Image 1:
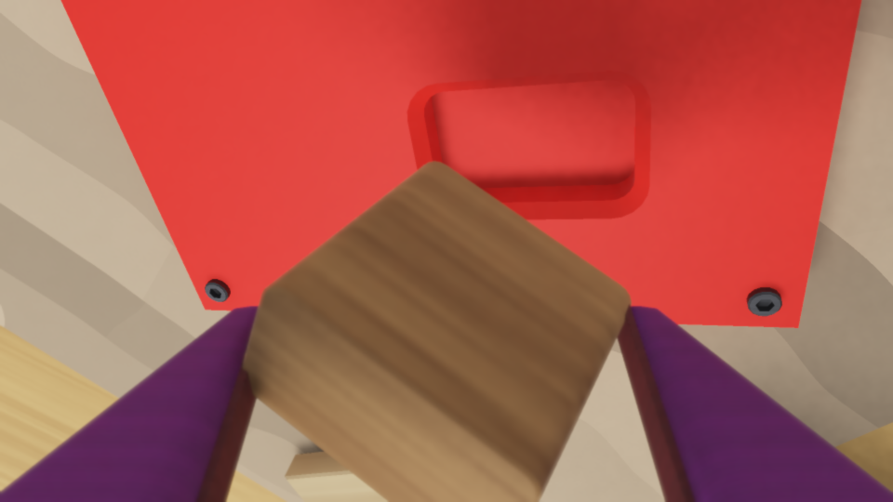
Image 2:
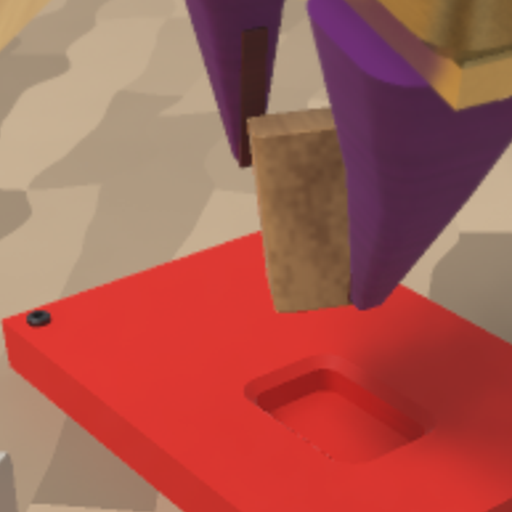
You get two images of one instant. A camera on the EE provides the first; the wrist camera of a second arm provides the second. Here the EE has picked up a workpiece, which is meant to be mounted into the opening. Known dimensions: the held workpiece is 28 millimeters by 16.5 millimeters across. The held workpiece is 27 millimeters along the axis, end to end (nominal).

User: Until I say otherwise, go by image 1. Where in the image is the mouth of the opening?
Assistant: (526,153)
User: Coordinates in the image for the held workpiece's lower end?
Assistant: (501,270)
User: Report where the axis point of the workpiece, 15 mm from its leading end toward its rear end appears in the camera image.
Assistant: (441,346)
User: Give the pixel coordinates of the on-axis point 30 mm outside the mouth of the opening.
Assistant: (491,277)
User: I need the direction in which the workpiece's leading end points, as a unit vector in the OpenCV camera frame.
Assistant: [0.47, -0.49, 0.74]
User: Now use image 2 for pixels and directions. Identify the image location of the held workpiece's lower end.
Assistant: (320,288)
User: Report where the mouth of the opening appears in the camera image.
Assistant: (338,405)
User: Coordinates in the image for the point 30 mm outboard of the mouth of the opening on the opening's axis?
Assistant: (335,252)
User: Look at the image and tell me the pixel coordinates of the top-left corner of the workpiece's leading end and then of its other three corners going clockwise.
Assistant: (266,276), (359,265), (380,302), (276,315)
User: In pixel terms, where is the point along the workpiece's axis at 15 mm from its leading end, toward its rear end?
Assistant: (310,198)
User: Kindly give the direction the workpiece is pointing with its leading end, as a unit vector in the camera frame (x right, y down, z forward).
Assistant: [0.10, 0.92, 0.38]
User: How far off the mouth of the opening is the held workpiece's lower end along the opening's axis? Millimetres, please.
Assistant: 24.3 mm
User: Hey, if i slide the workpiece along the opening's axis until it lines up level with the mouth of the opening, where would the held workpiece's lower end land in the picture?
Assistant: (323,411)
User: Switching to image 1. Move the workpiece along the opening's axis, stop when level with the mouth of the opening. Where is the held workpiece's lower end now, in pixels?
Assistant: (527,173)
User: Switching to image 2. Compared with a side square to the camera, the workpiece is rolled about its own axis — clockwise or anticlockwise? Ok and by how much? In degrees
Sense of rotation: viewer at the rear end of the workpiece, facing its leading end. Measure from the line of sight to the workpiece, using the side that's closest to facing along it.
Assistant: 4 deg anticlockwise
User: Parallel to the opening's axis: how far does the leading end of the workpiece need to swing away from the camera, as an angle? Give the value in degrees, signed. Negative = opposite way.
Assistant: 14
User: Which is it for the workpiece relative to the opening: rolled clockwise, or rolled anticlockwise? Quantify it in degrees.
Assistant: 32 deg clockwise
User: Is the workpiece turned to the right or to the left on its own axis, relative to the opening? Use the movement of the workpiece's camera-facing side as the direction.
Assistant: left
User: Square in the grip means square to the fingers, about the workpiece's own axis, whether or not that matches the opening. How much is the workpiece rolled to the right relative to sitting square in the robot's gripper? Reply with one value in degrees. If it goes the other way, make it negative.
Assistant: -24
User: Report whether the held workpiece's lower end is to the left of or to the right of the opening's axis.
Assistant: left
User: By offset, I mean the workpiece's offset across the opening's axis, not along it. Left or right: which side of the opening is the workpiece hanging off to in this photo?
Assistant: left
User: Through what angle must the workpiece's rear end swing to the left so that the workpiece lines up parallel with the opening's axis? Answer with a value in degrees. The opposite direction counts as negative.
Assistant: -5
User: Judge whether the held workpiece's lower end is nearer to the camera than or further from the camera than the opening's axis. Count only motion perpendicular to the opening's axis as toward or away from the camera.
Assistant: nearer
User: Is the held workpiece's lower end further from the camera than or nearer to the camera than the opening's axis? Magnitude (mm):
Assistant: 1.9 mm nearer
